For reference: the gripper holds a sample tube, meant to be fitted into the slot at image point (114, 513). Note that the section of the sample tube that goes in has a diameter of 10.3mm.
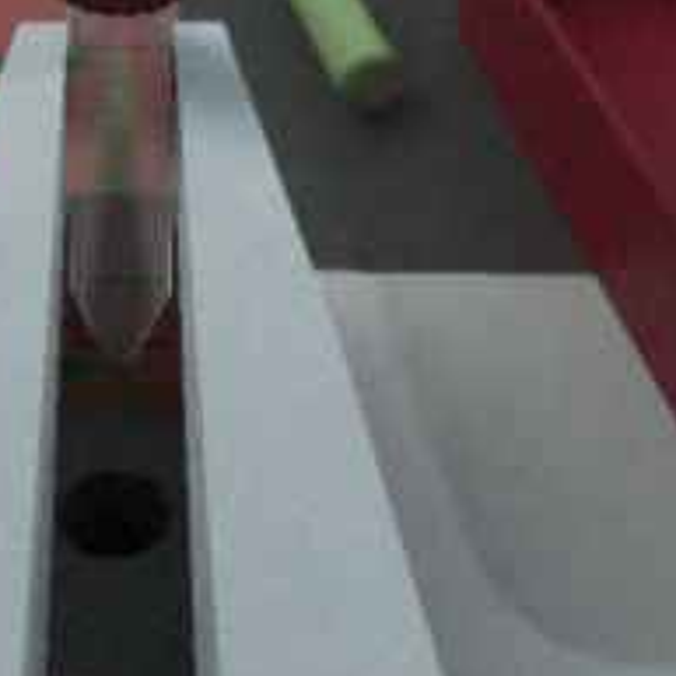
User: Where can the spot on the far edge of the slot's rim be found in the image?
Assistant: (113,470)

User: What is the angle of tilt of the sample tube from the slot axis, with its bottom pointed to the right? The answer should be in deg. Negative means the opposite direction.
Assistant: -1

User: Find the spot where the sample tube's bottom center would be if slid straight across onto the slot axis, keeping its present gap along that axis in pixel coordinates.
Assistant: (111,430)

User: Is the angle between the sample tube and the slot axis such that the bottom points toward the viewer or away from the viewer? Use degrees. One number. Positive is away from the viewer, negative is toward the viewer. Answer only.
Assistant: 1

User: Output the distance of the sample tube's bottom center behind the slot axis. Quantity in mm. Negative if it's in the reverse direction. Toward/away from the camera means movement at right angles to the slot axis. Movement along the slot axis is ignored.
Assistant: 10

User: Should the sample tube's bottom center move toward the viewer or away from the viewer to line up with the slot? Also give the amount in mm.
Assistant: Toward, 10 mm

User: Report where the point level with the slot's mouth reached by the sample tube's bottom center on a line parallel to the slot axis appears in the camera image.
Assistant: (123,436)

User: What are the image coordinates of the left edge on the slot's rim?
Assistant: (56,515)

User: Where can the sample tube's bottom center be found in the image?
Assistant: (120,356)

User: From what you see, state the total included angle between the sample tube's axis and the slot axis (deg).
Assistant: 1 degree
